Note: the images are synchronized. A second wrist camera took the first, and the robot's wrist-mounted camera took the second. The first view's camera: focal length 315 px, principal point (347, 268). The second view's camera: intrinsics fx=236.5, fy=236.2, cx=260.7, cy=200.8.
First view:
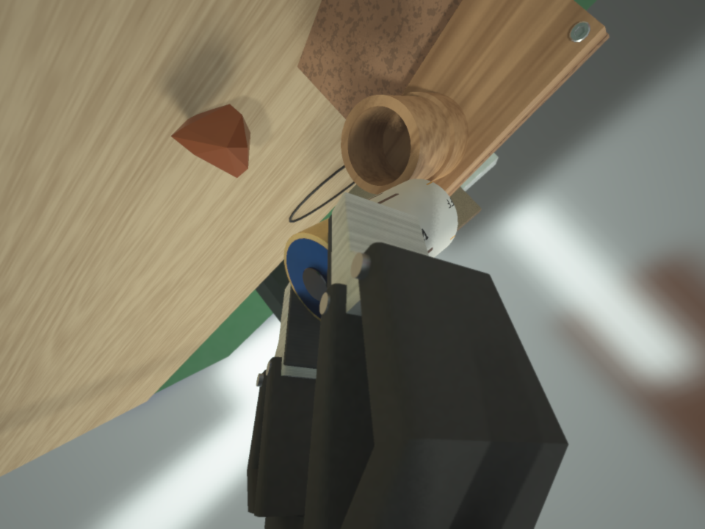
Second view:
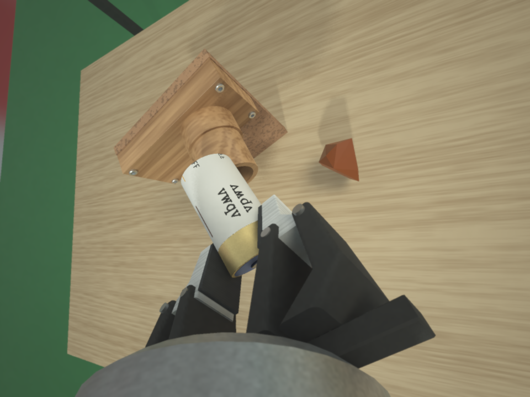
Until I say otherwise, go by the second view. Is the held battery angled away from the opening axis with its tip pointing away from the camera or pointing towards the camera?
away
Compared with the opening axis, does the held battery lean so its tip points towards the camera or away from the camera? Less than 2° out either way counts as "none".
away
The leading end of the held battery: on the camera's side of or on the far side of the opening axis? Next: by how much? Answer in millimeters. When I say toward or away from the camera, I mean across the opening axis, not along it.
camera's side, 34.6 mm
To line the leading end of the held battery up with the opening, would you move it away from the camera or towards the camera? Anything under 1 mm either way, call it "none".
away
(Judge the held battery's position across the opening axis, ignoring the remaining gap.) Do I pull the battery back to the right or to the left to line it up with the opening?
right
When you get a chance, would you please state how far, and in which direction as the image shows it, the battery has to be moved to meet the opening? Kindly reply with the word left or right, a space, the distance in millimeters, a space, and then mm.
right 13.9 mm
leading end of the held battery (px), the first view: (421, 217)
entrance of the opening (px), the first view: (377, 147)
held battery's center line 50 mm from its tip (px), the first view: (341, 268)
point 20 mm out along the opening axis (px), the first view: (350, 152)
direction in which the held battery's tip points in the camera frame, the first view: [0.66, -0.43, 0.61]
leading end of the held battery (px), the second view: (207, 173)
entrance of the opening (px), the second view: (233, 179)
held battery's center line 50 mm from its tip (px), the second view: (249, 242)
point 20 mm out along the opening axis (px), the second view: (244, 202)
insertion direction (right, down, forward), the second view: [-0.44, -0.84, 0.31]
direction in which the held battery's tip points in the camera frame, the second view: [-0.52, -0.77, 0.36]
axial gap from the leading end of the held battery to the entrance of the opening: 5.7 mm
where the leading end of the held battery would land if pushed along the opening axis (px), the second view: (203, 165)
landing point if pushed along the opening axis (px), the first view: (426, 214)
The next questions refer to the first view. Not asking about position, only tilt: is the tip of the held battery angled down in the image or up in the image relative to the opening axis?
up
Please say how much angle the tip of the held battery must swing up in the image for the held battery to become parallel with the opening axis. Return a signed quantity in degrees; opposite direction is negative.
-4
